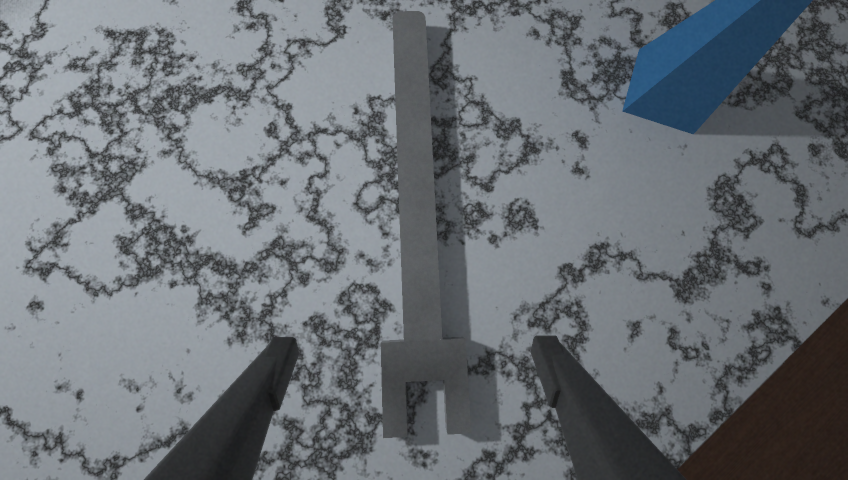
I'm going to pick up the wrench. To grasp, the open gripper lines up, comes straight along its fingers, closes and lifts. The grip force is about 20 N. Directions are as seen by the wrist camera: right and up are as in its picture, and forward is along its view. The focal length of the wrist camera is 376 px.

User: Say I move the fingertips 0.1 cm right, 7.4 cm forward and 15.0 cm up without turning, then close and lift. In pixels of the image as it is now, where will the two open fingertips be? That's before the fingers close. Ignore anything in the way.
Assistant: (346, 23) and (492, 24)

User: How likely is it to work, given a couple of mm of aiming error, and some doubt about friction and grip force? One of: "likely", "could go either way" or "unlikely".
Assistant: unlikely
